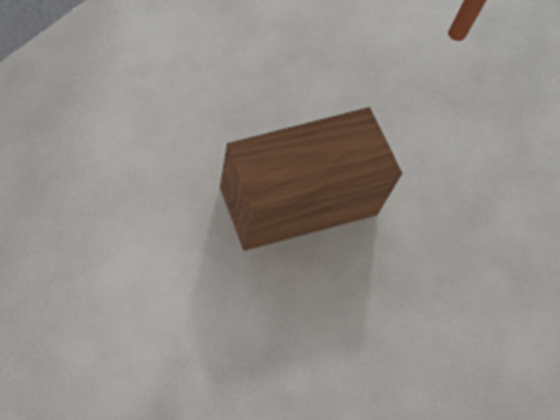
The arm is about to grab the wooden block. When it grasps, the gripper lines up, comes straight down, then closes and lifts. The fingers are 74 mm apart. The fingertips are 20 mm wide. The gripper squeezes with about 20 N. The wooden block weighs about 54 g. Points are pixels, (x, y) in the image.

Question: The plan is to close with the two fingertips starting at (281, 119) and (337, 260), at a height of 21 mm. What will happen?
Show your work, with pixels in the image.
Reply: Way in: clear.
The fingers overlap it by 18 mm from their tips.
Width at the pads: 34 mm
Once gripped, the pads press on it head-on.
Weight: about 54 g
Center of mass: (305, 180), 1 mm horizontally from the middle of where it's gripped
The pads can hold that.
Answer: It's held firmly, and lifts cleanly.
